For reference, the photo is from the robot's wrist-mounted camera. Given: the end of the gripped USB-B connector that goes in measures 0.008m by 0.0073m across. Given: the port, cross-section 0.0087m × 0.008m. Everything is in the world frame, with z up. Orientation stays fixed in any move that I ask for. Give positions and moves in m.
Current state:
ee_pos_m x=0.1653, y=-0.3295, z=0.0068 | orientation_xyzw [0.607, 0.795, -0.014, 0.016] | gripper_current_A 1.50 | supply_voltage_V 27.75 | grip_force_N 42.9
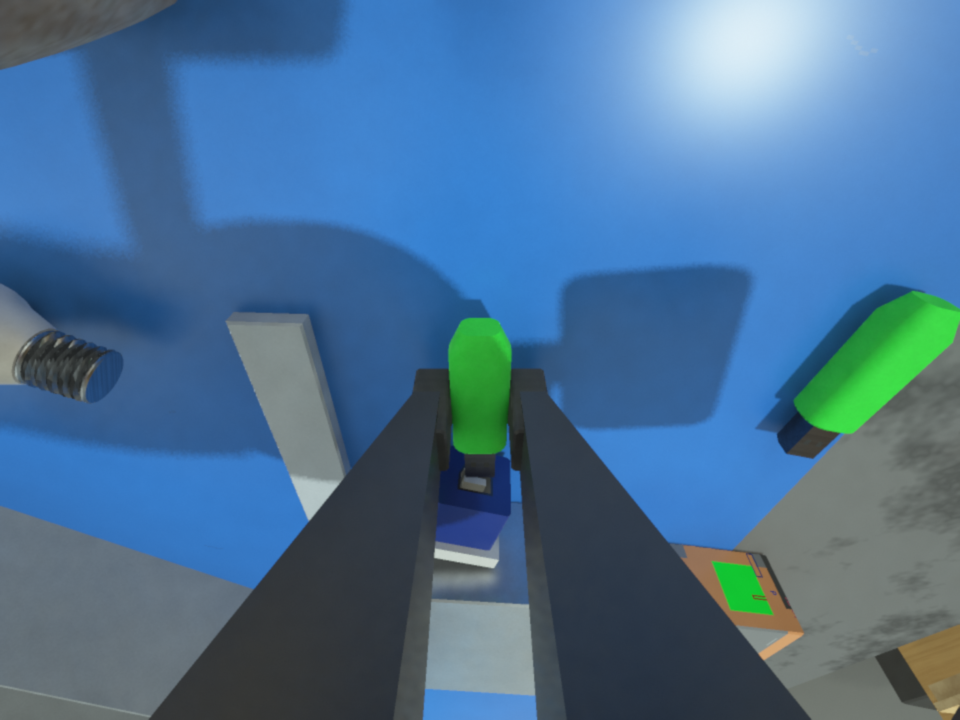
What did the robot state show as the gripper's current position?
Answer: x=0.1653, y=-0.3295, z=0.0068
